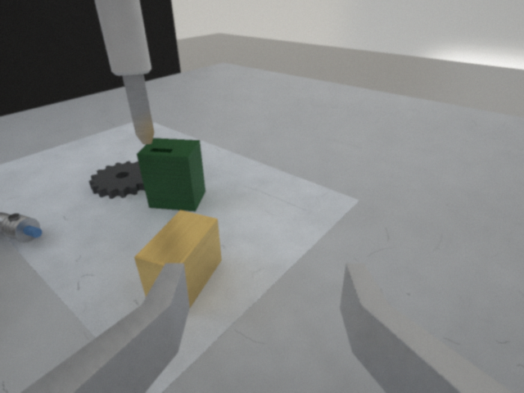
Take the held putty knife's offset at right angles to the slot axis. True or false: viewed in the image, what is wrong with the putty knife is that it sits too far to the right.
False
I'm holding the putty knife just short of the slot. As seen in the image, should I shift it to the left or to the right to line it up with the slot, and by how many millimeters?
To the right, 9 mm
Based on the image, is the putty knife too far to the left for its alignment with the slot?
Yes
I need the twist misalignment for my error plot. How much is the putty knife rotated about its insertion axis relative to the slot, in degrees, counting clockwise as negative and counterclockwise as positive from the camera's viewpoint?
24.0°
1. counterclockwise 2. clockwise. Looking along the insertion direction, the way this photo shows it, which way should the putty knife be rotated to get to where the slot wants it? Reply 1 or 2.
2
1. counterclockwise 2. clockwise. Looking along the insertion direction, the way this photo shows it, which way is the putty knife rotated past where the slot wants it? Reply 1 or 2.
1
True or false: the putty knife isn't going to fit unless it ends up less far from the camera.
False
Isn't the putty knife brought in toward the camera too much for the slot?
Yes
